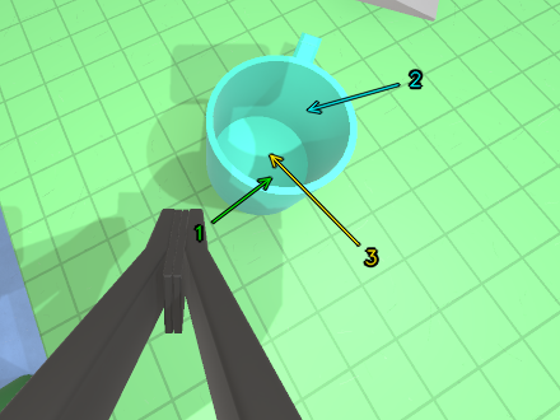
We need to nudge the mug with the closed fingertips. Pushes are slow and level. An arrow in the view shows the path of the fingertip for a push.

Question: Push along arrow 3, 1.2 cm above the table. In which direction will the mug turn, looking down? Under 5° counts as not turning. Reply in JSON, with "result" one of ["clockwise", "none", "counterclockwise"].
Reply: {"result": "none"}
